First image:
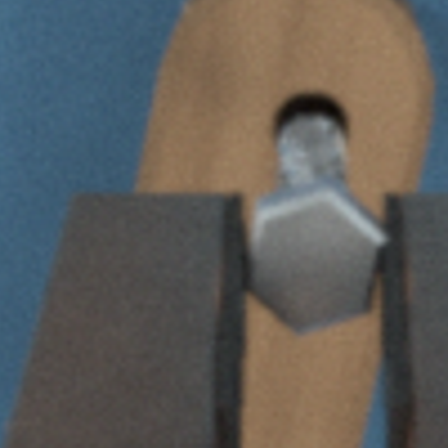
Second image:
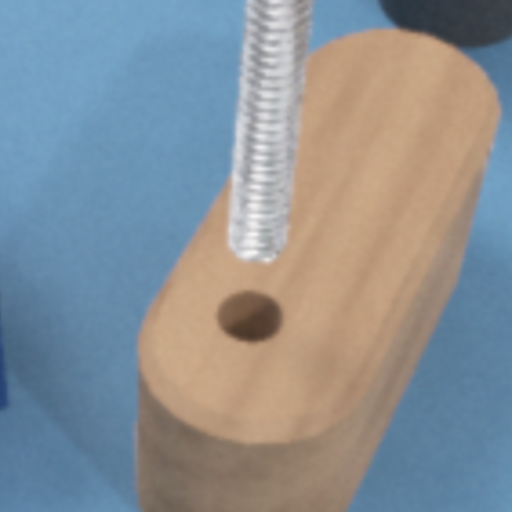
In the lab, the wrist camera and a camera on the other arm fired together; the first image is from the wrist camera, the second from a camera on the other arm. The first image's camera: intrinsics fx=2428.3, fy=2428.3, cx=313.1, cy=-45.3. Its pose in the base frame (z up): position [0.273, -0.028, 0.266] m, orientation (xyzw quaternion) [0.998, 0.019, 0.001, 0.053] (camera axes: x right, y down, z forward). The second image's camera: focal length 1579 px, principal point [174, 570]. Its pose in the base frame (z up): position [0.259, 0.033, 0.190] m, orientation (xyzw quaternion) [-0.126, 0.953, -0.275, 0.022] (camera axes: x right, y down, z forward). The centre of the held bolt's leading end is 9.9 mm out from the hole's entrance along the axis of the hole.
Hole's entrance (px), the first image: [310, 130]
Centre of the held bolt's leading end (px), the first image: [311, 148]
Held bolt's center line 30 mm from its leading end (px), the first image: [313, 240]
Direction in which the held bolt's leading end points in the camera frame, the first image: [-0.01, -0.11, 0.99]
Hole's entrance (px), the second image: [250, 316]
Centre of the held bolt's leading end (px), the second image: [257, 242]
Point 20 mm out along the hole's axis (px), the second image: [267, 149]
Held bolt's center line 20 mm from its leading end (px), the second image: [275, 52]
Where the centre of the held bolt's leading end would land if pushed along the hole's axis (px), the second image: [249, 319]
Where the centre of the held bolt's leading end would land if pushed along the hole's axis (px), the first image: [311, 124]

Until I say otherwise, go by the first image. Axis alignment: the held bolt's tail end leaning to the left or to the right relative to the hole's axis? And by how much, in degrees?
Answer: 0°

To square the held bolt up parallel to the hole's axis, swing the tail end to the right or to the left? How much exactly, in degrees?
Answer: 0°

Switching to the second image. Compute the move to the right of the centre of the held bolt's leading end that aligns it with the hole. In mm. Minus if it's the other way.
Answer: 0
